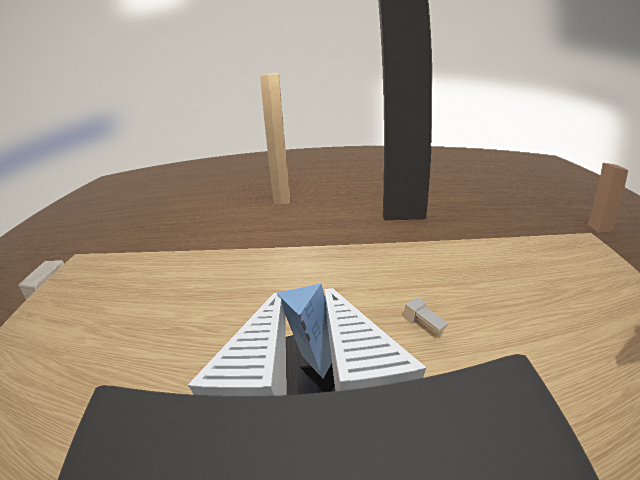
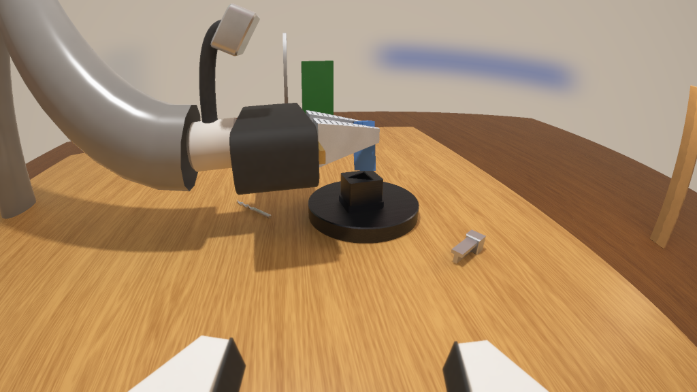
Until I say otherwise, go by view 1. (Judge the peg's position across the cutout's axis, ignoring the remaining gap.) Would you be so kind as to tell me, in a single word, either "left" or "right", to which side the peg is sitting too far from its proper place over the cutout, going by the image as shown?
left

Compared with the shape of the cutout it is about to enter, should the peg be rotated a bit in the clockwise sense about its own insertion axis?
No

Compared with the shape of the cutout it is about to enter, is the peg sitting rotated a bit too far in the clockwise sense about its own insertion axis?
Yes

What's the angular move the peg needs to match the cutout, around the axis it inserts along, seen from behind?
4 degrees counterclockwise

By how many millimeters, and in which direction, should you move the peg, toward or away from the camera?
4.9 mm toward the camera

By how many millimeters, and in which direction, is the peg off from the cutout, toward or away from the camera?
4.9 mm away from the camera

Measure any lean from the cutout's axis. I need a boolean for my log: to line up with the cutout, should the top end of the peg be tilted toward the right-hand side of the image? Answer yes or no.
yes
